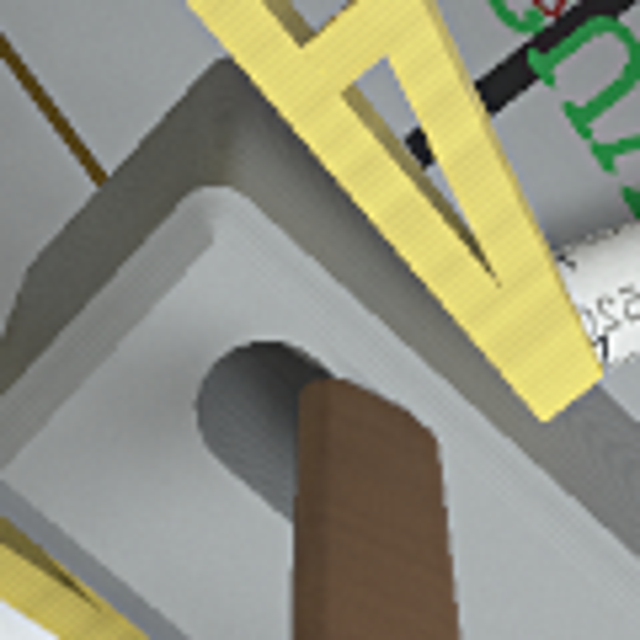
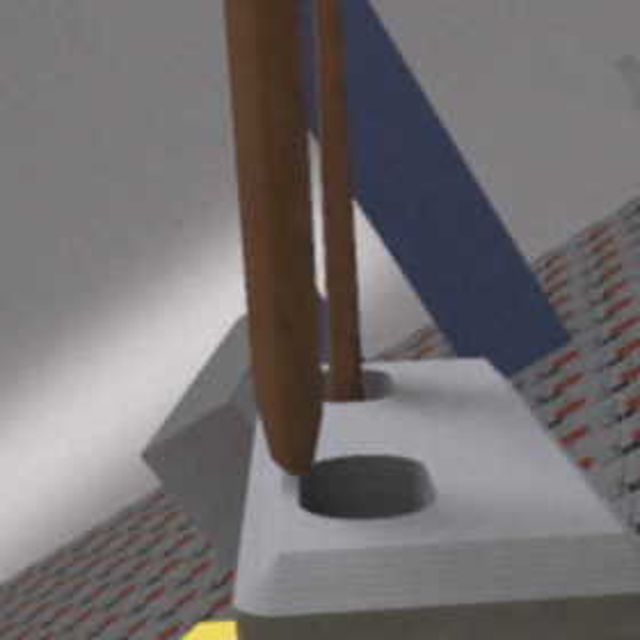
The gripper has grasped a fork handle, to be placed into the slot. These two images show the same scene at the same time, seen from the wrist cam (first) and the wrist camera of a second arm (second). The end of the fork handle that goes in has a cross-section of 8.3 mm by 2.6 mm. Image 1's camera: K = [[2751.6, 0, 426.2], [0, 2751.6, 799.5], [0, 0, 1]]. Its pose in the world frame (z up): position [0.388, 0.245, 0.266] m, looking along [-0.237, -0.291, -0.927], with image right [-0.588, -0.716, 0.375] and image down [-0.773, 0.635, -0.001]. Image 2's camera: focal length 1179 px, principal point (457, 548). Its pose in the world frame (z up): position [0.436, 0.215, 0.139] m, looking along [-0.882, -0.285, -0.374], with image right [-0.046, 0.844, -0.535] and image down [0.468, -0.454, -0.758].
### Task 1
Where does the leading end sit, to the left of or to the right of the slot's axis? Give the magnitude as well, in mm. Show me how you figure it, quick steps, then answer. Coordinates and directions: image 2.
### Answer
Leading end at (291, 465), slot at (365, 484)
Gap along the axis ≈ 1.3 mm
Pushed straight in, it lands at (292, 485)
Its miss has a component of 72.4 px left
Scale that way ≈ 16.33 px/mm
Offset = 72.4 / 16.33 = 4.4 mm
So: left, 4.4 mm

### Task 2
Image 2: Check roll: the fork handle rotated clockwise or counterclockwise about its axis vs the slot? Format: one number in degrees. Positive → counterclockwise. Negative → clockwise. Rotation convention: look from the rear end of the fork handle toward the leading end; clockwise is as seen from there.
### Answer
+17

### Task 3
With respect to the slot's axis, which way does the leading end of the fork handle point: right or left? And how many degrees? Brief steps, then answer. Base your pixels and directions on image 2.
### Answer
Leading end at (291, 465)
20 mm back along its center line: (268, 117)
If it were straight, that would be at (268, 117)
The difference has a component of 0.7 px right
At about 18.21 px/mm, that's 0.7 / 18.21 = 0.0 mm
Its rear end leans asin(0.0 / 20) = 0° that way
So: 0°

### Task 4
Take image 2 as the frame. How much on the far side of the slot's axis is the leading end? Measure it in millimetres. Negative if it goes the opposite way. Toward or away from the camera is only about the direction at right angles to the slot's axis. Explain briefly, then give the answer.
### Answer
Image 2: leading end at (291, 465), slot at (365, 484)
Image 1: leading end at (368, 404), slot at (306, 444)
Let g be the gap along the axis, d the offset away from image 2's camera, and s the offset to the right in image 2
s ≈ -4.4 mm
In image 2 it looks 1.4 mm out along the axis: 0.96 g + 0.29 d + 0.01 s = 1.4
In image 1 it looks 3.5 mm across the axis (right is positive): 0.74 d - 0.68 s = 3.5
Solving: g = 1.3 mm, d = 0.7 mm
So: +0.7
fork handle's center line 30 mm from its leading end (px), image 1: (376, 598)
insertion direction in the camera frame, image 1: [-0.04, -0.43, 0.90]
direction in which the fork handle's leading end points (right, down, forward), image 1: [-0.03, -0.43, 0.90]
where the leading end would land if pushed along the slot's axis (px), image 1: (367, 397)
